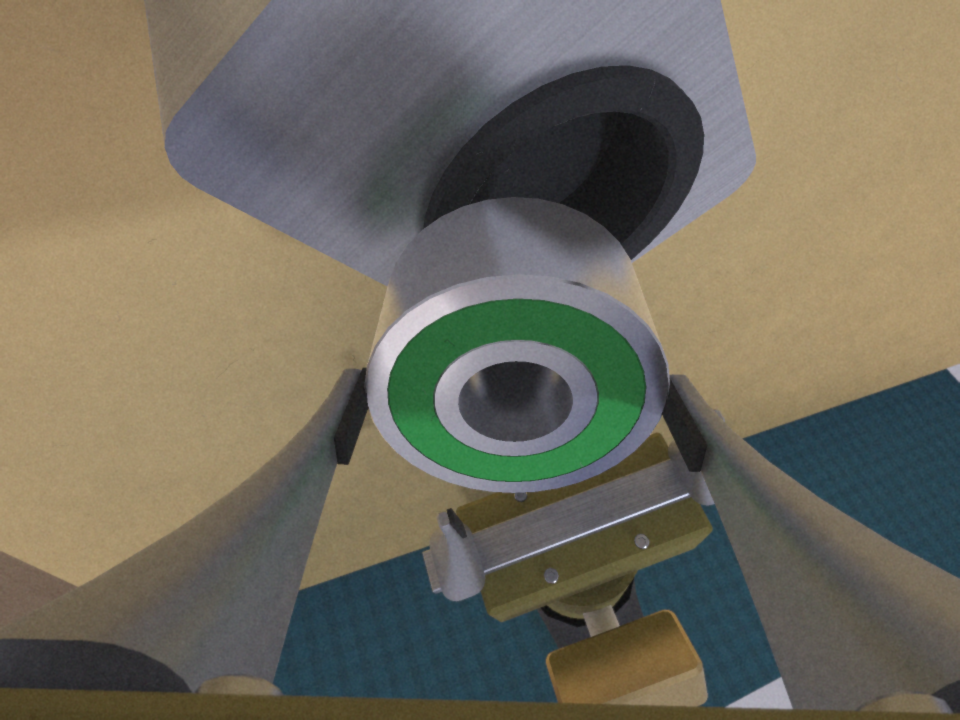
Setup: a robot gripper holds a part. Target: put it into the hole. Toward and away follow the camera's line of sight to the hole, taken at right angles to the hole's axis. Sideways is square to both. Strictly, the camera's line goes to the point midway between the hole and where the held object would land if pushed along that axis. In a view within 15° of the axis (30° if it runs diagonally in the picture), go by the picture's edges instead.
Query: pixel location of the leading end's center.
(511, 315)
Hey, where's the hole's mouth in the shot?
(567, 218)
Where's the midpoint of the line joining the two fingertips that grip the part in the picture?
(513, 381)
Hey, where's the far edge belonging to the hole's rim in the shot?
(589, 271)
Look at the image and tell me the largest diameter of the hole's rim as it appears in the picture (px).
237 px
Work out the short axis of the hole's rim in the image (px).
137 px
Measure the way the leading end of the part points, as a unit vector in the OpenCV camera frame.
[0.02, -0.65, 0.76]
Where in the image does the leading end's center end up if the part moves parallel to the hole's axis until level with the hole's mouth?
(475, 241)
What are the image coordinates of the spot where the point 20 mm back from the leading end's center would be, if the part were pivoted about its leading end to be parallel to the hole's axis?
(559, 411)
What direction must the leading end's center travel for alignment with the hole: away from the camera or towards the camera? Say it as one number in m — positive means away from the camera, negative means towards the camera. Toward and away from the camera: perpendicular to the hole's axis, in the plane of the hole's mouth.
+0.0086
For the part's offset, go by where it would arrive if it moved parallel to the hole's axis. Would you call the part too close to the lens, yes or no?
Yes
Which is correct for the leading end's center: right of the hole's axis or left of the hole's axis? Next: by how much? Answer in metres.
Left, 0.0179 m
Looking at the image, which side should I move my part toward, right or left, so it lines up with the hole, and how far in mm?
Right, 17.9 mm
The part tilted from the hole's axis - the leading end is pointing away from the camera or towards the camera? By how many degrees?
Away, 26.6°
